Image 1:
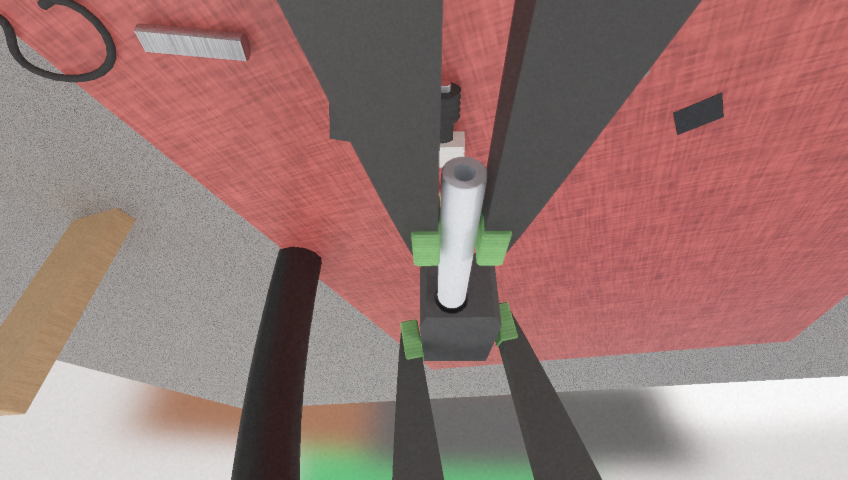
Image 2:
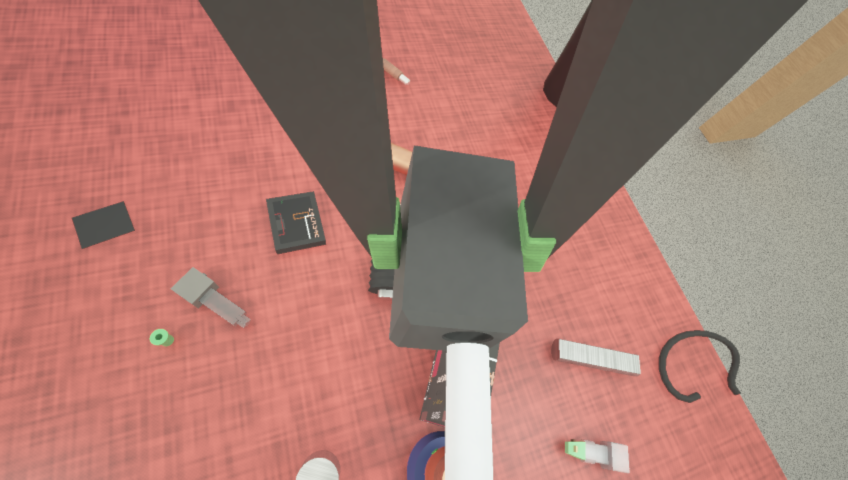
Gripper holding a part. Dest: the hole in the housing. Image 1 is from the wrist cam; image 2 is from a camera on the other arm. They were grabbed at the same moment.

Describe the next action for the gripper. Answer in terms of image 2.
It's lined up and straight, so push it straight in.
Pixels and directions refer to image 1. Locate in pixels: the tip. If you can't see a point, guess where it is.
(451, 294)
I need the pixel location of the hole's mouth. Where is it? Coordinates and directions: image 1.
(451, 297)
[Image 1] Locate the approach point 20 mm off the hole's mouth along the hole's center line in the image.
(454, 270)
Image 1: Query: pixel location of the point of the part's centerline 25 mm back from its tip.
(455, 258)
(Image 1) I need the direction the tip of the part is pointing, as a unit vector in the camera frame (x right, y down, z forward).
[0.02, 0.54, 0.84]
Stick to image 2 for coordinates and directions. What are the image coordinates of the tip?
(467, 347)
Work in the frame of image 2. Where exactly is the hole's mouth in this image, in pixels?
(467, 337)
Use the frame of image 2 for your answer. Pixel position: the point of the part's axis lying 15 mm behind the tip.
(468, 419)
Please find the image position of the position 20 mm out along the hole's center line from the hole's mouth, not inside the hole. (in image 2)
(468, 434)
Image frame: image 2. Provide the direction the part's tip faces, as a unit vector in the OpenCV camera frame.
[0.04, -0.89, 0.46]
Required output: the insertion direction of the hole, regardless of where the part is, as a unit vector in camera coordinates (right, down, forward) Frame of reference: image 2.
[0.04, -0.89, 0.46]
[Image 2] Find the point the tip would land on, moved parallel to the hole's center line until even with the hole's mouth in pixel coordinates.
(467, 337)
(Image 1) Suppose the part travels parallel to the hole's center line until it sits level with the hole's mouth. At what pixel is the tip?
(451, 297)
